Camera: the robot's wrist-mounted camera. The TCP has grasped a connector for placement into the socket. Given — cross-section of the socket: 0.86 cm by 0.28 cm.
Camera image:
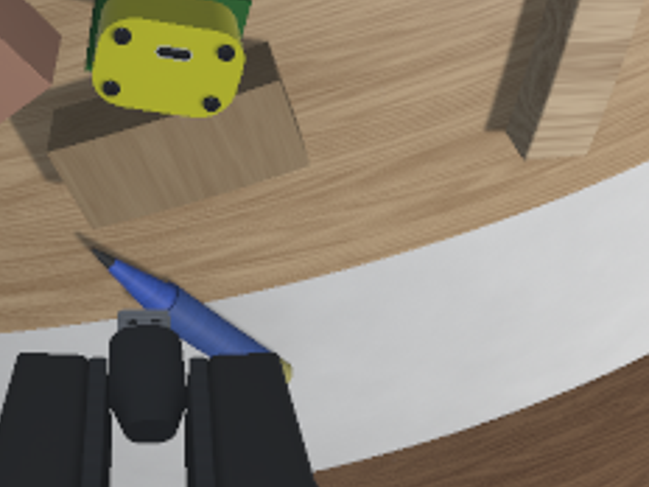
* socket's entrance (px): (174,53)
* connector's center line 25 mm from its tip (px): (150,430)
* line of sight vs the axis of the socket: 32°
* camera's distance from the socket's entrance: 18.9 cm
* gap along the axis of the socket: 83.3 mm
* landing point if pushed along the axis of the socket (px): (144,48)
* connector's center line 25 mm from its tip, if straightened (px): (143,447)
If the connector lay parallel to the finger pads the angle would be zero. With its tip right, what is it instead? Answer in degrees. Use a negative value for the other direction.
-2
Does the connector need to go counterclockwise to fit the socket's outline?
No
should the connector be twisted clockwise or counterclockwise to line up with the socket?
clockwise
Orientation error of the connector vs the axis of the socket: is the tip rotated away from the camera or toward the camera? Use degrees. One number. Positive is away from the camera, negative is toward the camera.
10
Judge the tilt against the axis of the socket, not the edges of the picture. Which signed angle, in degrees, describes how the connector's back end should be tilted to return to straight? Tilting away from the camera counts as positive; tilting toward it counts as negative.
+10°
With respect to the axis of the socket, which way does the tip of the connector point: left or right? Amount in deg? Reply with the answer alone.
left, 3°
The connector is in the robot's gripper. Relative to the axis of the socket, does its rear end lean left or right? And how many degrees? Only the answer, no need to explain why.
right, 3°
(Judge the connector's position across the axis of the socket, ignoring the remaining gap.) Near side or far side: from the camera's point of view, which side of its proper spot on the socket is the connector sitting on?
Near side
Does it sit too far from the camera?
No.
